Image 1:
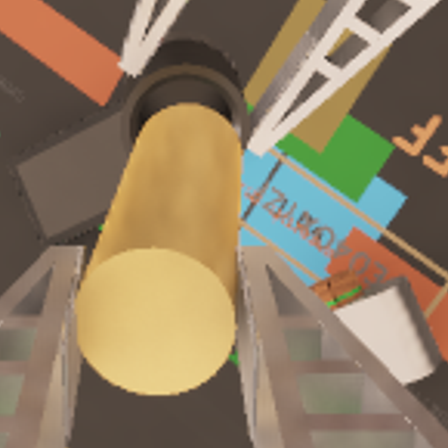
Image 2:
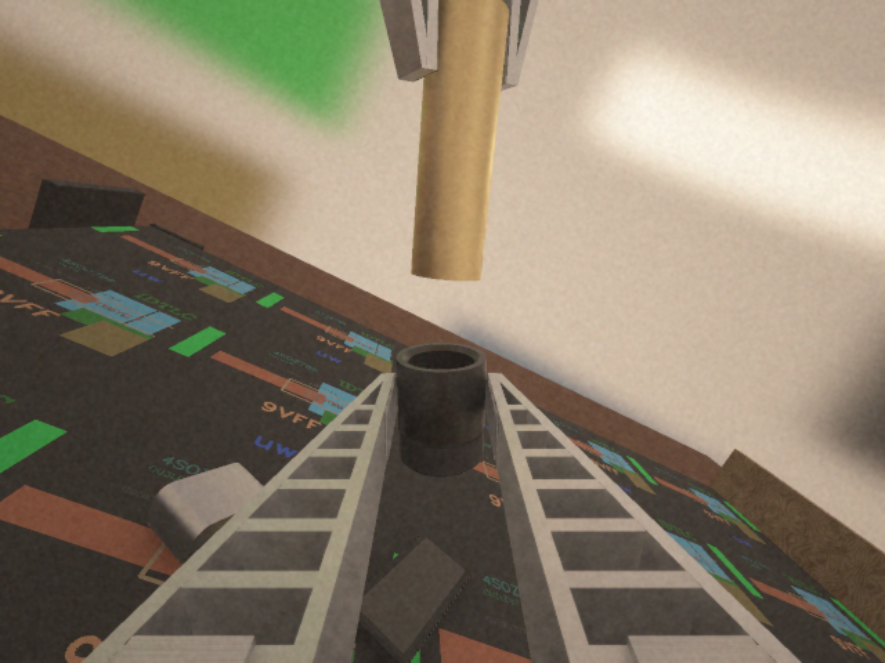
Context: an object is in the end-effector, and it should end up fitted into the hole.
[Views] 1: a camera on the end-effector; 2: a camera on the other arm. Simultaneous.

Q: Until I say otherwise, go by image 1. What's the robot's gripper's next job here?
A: Tilt the object's tail end 5.1° right, pivoting on its tip. Move the object 3.0 mm to the far side. Then slide it straight in.
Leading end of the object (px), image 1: [188, 156]
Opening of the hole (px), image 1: [185, 128]
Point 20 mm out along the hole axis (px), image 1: [187, 154]
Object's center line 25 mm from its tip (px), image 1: [180, 194]
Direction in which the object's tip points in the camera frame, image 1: [0.07, -0.33, 0.94]
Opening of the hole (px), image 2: [441, 355]
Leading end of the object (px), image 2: [445, 275]
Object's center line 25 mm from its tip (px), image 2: [452, 201]
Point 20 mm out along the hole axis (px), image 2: [441, 303]
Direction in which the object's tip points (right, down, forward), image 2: [-0.08, 0.96, 0.25]
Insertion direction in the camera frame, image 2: [0.00, 0.96, 0.29]
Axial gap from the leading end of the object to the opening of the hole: 30.3 mm
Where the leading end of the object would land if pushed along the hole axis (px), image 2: [445, 358]
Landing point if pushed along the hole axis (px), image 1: [185, 117]

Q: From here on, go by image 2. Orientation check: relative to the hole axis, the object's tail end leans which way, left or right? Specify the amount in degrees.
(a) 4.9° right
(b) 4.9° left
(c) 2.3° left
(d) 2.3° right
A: a

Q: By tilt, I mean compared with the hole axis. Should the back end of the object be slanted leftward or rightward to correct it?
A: It should be slanted leftward.
